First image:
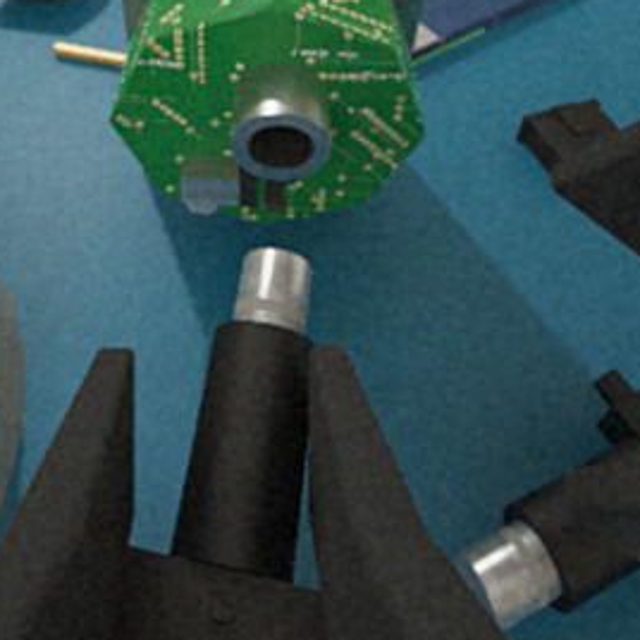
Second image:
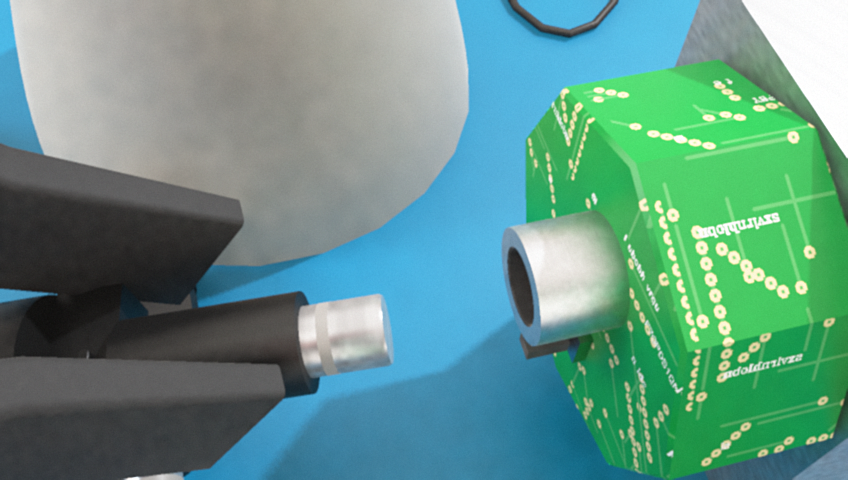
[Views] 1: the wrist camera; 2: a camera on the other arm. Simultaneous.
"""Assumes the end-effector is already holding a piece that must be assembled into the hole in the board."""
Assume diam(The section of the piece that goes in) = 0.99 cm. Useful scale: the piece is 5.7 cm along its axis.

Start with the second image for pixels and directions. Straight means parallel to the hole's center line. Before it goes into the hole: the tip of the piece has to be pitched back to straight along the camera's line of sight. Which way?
Away from the lens
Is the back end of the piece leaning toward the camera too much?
No
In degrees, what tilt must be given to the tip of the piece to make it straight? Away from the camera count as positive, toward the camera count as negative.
+11°
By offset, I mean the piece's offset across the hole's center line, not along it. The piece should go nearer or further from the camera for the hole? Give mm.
Nearer, 4 mm.
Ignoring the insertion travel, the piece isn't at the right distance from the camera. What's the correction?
Bring it closer to the camera.
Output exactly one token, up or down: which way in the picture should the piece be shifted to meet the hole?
up
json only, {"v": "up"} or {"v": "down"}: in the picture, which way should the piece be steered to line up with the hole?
{"v": "up"}
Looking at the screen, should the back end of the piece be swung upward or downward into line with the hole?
downward
